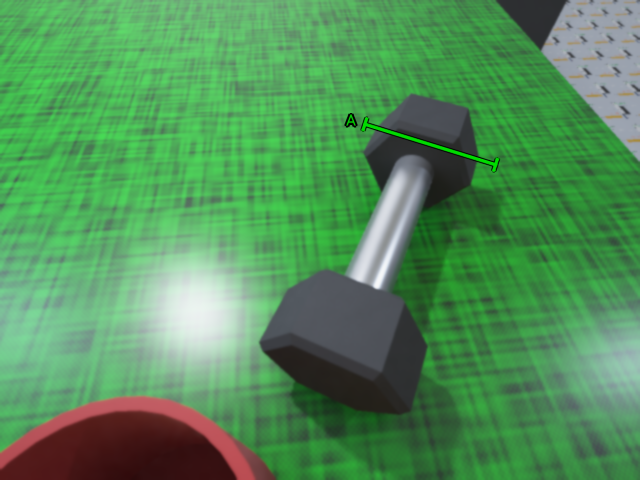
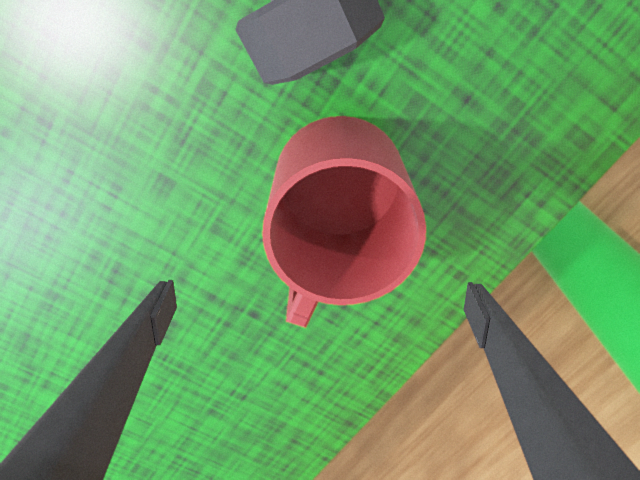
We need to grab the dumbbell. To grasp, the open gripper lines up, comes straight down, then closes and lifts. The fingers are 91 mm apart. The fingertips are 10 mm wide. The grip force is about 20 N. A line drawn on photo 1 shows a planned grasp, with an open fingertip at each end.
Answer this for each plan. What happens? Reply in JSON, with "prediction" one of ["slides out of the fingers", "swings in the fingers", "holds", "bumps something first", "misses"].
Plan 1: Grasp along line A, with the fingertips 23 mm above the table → {"prediction": "slides out of the fingers"}
